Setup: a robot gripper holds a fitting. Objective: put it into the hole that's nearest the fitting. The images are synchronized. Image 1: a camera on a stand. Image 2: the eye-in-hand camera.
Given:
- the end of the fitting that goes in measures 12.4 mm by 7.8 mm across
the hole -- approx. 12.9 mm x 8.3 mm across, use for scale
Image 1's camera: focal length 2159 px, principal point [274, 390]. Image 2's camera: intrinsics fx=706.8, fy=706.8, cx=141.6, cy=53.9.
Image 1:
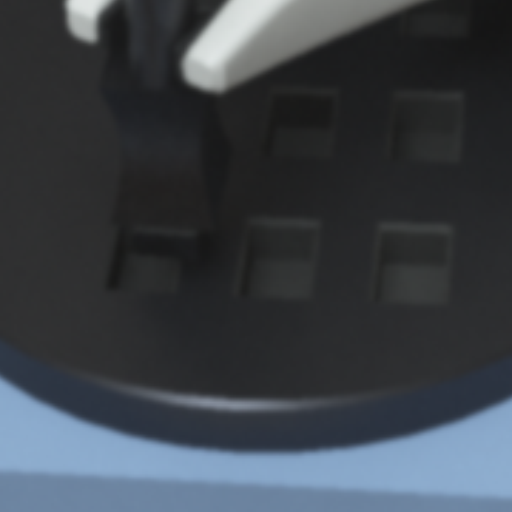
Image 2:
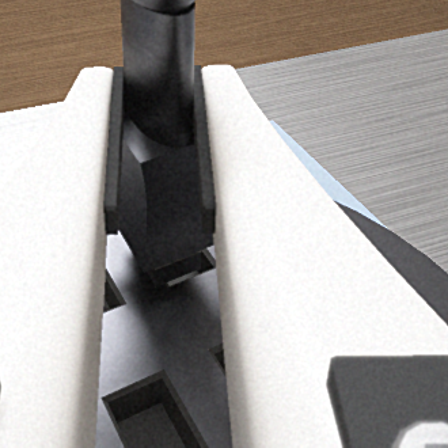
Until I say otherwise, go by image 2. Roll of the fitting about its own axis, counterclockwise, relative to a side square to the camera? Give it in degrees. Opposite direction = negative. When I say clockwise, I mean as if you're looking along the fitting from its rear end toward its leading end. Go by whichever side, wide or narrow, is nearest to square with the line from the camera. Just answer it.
25.5
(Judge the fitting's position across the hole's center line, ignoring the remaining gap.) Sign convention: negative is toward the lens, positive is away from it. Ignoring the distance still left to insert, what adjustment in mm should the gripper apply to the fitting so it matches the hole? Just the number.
3.7
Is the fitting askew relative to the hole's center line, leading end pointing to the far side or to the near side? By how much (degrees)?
0.9° to the far side
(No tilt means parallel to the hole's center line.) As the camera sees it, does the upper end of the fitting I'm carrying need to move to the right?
Yes
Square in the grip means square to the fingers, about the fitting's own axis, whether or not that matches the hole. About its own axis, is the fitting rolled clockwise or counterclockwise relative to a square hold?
counterclockwise
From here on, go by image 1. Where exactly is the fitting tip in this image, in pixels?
[174, 225]
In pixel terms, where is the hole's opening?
[145, 251]
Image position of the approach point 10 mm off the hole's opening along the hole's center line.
[138, 191]
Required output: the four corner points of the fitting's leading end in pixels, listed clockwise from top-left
[153, 191], [211, 196], [196, 260], [137, 255]
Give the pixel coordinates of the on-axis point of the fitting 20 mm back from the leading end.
[167, 99]
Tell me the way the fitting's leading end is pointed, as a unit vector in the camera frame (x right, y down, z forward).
[0.01, 0.68, 0.73]
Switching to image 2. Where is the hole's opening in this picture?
[173, 246]
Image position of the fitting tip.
[160, 251]
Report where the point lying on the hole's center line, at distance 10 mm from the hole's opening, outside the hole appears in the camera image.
[175, 201]
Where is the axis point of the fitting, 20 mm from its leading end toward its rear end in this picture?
[158, 155]
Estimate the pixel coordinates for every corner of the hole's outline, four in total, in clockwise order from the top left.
[133, 228], [176, 212], [214, 265], [169, 283]
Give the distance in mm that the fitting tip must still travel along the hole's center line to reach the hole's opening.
2.7 mm
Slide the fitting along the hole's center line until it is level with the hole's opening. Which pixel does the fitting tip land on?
[160, 262]
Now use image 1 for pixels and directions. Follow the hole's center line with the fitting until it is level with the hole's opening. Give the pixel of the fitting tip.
[176, 240]
